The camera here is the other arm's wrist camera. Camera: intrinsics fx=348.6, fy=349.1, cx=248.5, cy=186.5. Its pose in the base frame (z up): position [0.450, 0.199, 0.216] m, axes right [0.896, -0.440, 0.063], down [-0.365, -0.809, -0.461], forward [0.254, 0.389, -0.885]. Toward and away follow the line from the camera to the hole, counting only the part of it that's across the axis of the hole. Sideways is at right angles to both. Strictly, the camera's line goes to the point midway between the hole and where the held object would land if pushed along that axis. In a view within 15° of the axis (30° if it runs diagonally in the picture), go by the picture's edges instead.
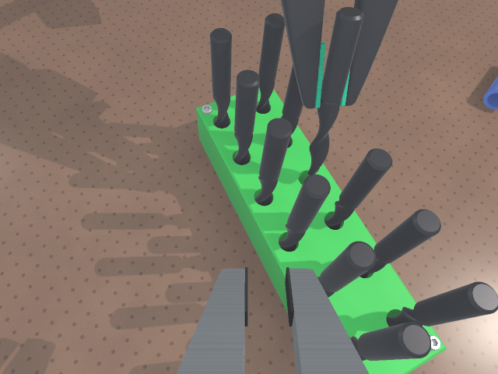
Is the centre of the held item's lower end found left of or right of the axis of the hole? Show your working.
Lower end at (313, 170), hole at (307, 178)
Gap along the axis ≈ 9.7 mm
Pushed straight in, it lands at (310, 178)
Its miss has a component of 2.2 px right
Scale that way ≈ 1.7 px/mm
Offset = 2.2 / 1.7 = 1.3 mm
So: Right
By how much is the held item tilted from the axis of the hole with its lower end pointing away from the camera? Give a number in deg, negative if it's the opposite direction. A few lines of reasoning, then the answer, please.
Lower end at (313, 170)
50 mm back along its center line: (331, 95)
If it were straight, that would be at (339, 113)
The difference has a component of 15.4 px away from the camera
At about 1.67 px/mm, that's 15.4 / 1.67 = 9.2 mm
Its upper end leans asin(9.2 / 50) = 11° that way, so its lower end points towards the camera
So: -11
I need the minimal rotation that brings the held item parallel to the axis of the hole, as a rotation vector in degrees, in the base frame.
[13, -3, 0]
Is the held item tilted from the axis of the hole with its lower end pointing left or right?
Right
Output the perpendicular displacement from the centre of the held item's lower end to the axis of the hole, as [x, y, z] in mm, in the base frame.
[-1.5, 0.4, 0.0]
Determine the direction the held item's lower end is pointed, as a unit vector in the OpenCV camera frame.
[-0.02, 0.65, 0.76]
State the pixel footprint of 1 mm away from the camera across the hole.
1.4
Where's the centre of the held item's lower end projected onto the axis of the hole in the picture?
(311, 170)
